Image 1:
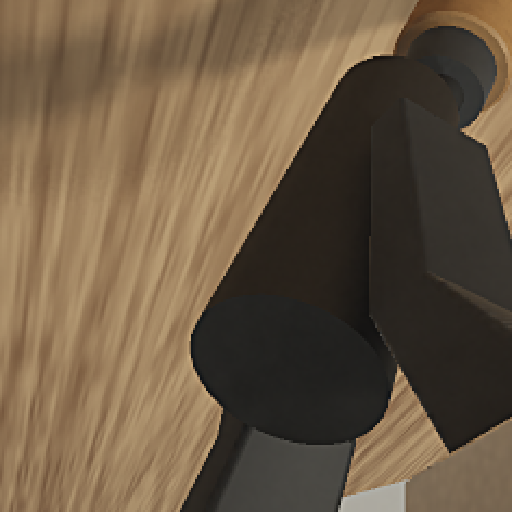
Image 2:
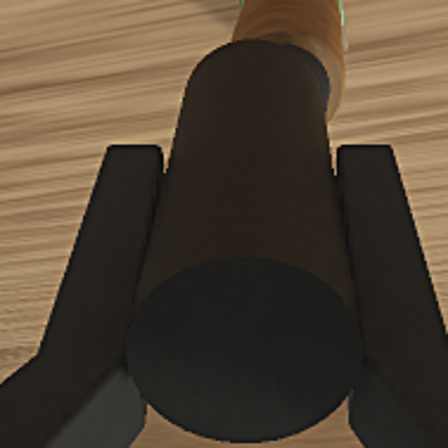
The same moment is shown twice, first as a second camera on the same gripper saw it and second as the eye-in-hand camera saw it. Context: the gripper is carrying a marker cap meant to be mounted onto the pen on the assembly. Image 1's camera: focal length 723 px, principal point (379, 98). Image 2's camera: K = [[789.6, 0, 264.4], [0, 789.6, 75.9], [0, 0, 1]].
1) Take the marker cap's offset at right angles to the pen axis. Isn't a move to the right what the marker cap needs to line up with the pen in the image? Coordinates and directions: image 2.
Yes
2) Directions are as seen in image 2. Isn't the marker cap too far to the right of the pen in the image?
No
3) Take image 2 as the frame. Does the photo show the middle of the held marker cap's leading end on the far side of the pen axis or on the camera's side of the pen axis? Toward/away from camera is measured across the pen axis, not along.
Camera's side
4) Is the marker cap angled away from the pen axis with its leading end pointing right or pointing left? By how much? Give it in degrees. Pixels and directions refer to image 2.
4° left
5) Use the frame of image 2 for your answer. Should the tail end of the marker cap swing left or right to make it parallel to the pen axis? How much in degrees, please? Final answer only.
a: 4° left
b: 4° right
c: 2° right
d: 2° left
a
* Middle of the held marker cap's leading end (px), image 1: (395, 112)
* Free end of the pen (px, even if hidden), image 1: (432, 115)
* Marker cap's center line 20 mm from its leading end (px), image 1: (363, 190)
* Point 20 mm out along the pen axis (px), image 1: (399, 199)
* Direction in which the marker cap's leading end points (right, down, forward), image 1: [0.22, -0.47, 0.86]
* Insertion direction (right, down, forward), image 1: [0.26, -0.51, 0.82]
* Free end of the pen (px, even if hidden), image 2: (276, 130)
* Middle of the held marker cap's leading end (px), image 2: (252, 103)
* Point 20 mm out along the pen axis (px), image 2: (266, 205)
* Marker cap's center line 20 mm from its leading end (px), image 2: (250, 176)
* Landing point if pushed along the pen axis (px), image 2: (253, 100)
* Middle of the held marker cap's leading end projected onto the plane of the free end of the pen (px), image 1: (396, 109)
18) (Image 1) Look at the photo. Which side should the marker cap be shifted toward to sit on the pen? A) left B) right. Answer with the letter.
B
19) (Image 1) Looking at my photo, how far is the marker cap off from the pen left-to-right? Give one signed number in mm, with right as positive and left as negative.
-5 mm
